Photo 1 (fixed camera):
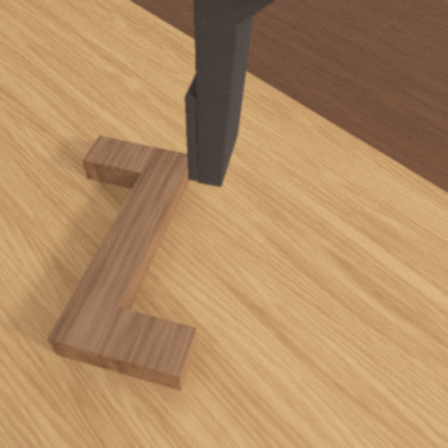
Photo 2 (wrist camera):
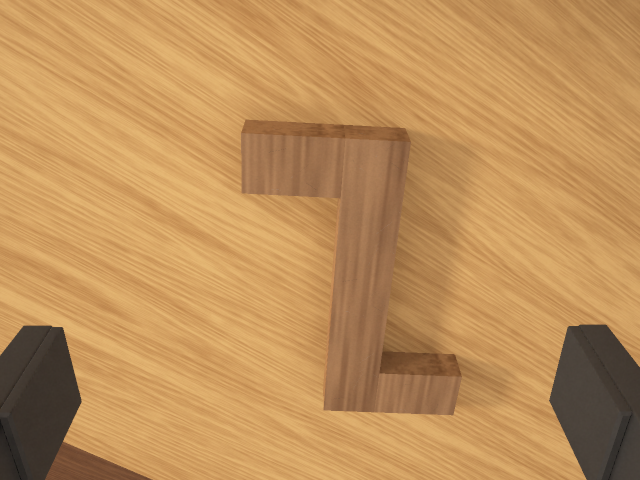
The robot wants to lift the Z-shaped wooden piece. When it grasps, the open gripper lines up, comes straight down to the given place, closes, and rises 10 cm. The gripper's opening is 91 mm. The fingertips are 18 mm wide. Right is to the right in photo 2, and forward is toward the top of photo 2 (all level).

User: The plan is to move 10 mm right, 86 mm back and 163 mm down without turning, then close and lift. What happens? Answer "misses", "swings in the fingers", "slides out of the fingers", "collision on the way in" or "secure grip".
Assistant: secure grip
